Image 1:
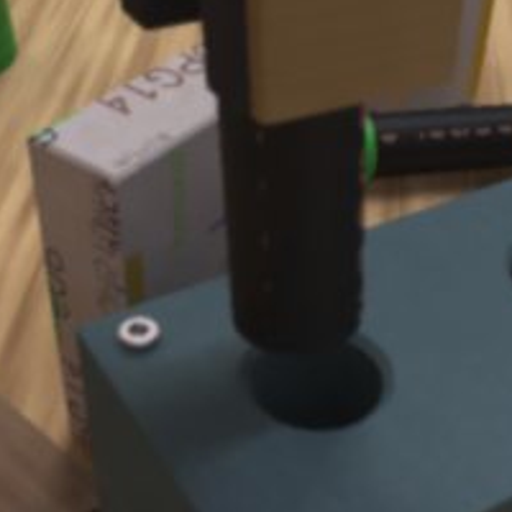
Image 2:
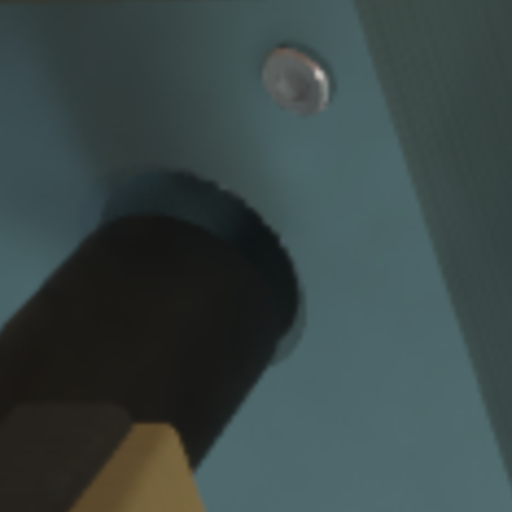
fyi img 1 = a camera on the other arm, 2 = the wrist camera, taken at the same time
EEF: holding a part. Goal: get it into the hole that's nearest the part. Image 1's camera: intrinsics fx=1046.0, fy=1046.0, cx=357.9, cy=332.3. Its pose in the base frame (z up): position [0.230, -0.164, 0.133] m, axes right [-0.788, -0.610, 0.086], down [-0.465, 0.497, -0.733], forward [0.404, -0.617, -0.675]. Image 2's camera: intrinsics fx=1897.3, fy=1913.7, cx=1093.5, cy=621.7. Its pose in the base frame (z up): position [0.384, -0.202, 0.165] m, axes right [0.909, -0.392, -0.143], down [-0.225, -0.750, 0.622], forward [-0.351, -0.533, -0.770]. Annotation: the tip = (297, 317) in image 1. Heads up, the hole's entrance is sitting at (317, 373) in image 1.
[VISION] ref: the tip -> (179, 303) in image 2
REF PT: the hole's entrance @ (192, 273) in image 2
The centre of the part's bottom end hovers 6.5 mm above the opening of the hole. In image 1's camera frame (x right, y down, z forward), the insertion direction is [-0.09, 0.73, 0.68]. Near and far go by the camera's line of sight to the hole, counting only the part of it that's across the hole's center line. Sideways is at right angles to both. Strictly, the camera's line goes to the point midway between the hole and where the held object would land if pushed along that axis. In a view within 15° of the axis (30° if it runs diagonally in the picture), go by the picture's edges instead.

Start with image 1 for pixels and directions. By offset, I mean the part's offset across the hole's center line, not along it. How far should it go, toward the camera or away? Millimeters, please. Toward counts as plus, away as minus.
+2 mm
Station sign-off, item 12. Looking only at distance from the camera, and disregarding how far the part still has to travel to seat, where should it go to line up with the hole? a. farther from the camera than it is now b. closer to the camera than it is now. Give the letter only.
b
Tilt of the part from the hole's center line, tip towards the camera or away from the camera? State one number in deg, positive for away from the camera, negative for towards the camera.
-6
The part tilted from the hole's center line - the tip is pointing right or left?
Right
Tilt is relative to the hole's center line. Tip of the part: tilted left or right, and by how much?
Right by 4°
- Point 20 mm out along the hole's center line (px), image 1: (329, 232)
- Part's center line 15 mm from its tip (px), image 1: (294, 197)
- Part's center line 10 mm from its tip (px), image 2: (120, 376)
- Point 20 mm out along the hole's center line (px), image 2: (39, 419)
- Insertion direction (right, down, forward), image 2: [0.14, -0.62, 0.77]
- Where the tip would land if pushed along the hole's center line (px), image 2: (224, 259)
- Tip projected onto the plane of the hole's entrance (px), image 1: (294, 360)
